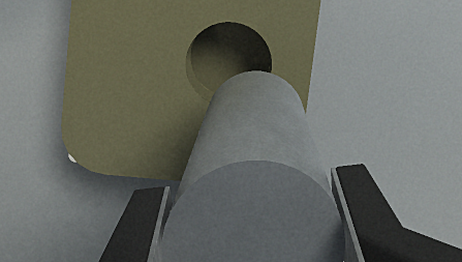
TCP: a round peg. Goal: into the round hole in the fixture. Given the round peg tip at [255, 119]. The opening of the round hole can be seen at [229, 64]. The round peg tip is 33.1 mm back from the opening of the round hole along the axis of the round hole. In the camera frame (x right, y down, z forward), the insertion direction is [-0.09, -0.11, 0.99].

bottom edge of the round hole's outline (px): [229, 106]
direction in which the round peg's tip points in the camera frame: [-0.08, -0.11, 0.99]
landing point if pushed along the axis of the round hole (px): [254, 93]
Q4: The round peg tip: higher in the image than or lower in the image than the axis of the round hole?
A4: lower
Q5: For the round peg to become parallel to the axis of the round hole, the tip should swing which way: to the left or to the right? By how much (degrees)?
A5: left, 1°
